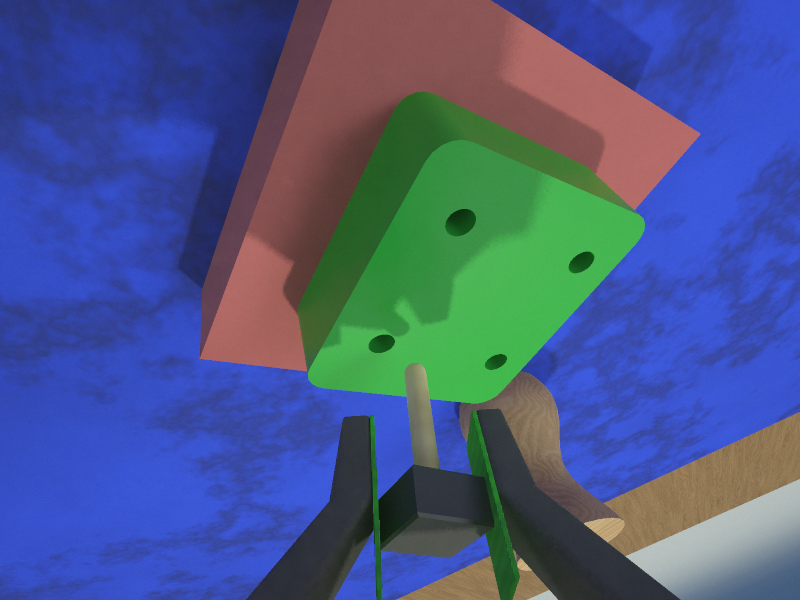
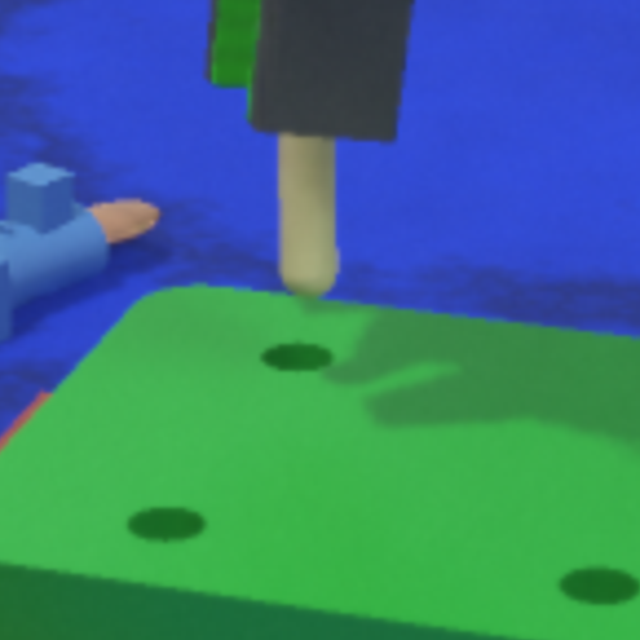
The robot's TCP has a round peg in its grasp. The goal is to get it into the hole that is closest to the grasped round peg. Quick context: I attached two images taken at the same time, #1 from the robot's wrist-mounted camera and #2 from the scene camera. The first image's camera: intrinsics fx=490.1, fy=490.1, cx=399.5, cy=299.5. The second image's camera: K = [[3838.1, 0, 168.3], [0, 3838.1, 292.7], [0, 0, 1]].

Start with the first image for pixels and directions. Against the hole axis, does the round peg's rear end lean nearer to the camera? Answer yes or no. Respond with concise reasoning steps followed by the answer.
If it were straight, the round peg would be seen about 54° from end-on
It's seen about 51° from end-on
Its rear end leans 54 - 51 = 3° nearer to the camera, so its leading end points further from the camera
Final answer: yes
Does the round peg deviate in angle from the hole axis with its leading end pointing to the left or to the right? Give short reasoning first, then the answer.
Leading end at (414, 365)
30 mm back along its center line: (430, 498)
If it were straight, that would be at (460, 494)
The difference has a component of 30.0 px to the left
At about 5.66 px/mm, that's 30.0 / 5.66 = 5.3 mm
Its rear end leans asin(5.3 / 30) = 10° that way, so its leading end points to the right
Final answer: right
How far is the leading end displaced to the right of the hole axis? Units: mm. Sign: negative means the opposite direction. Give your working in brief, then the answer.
Leading end at (414, 365), hole at (381, 343)
Gap along the axis ≈ 7.8 mm
Pushed straight in, it lands at (404, 339)
Its miss has a component of 23.2 px to the right
Scale that way ≈ 4.35 px/mm
Offset = 23.2 / 4.35 = 5.3 mm
Final answer: 5.3
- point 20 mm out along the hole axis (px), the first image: (404, 417)
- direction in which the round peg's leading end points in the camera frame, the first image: [-0.08, -0.69, 0.72]
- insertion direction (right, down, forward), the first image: [-0.26, -0.67, 0.69]
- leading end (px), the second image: (309, 297)
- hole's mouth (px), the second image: (297, 357)
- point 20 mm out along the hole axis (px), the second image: (298, 139)
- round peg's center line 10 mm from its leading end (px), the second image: (307, 180)
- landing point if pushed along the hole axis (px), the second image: (308, 382)
